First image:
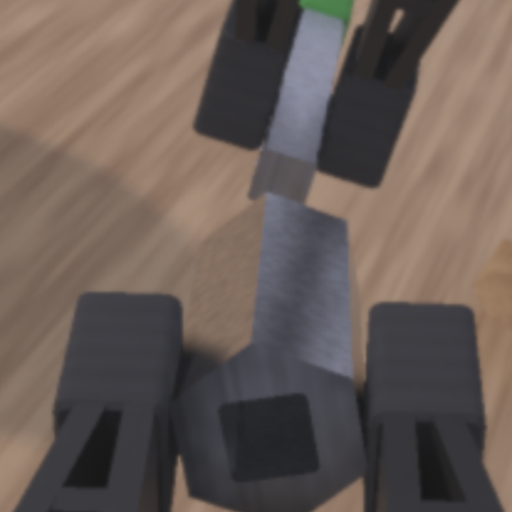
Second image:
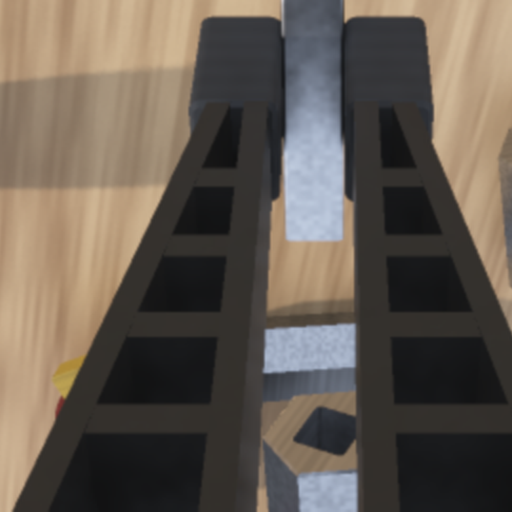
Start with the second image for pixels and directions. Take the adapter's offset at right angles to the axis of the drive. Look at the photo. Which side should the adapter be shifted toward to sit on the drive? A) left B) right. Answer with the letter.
A
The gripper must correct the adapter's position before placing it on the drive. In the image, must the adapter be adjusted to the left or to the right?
To the left
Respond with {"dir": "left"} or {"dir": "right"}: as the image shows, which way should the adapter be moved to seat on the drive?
{"dir": "left"}
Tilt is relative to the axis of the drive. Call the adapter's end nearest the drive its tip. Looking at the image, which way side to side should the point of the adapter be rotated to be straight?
Right
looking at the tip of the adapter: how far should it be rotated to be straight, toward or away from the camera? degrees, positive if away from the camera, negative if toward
-4°
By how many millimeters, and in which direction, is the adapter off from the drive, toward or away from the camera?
2.9 mm toward the camera
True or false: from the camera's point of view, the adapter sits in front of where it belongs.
True
